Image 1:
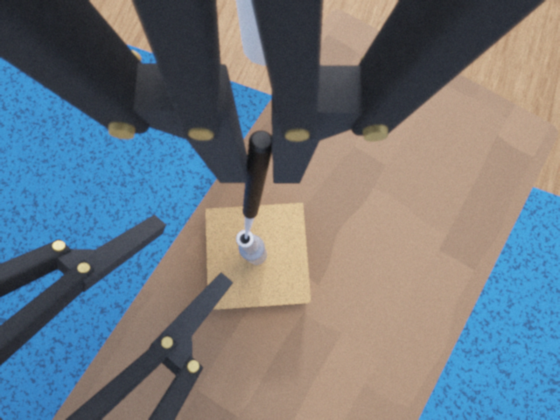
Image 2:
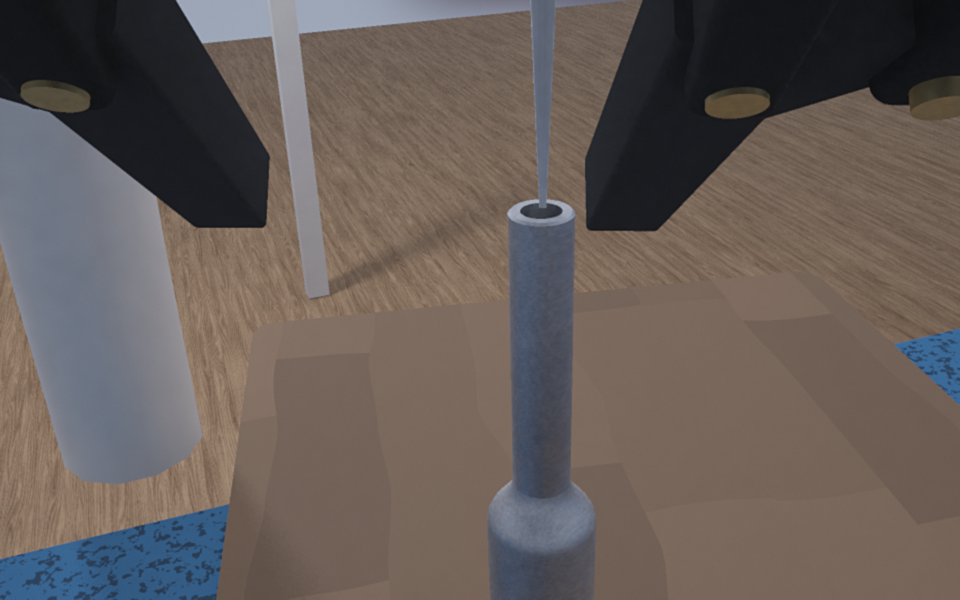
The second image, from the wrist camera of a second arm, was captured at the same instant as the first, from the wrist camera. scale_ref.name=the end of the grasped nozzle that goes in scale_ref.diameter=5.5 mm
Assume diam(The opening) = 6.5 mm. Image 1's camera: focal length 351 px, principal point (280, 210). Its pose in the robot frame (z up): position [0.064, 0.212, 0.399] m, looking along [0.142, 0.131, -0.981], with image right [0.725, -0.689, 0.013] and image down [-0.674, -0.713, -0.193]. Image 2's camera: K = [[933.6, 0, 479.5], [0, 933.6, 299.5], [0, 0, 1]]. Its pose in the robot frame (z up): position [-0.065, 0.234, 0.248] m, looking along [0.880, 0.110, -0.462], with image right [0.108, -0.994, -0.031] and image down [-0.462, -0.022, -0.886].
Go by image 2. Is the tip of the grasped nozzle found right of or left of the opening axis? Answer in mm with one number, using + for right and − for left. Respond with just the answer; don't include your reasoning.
0.2
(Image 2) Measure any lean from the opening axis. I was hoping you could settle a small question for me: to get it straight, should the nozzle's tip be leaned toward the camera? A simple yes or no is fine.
No
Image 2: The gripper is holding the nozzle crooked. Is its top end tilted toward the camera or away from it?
away
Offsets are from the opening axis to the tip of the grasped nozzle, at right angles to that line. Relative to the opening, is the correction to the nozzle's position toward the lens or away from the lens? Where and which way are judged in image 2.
Toward the lens
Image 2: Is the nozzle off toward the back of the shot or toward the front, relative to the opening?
Toward the back
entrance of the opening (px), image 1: (244, 238)
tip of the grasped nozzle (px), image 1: (246, 237)
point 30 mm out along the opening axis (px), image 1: (239, 231)
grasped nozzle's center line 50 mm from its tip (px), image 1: (250, 212)
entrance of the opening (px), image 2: (541, 210)
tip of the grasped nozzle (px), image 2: (542, 207)
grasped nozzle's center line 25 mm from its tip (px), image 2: (543, 37)
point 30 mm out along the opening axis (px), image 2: (541, 7)
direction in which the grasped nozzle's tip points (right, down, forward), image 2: [0.02, 0.95, 0.31]
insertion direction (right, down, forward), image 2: [0.03, 0.89, 0.46]
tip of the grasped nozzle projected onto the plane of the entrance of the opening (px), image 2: (542, 208)
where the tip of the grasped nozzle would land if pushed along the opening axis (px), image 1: (246, 237)
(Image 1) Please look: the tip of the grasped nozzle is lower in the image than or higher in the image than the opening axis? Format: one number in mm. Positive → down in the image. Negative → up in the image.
-0.4
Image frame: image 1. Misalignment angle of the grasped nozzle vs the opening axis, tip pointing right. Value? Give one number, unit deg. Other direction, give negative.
-7
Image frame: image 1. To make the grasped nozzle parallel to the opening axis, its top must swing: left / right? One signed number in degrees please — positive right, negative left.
-7
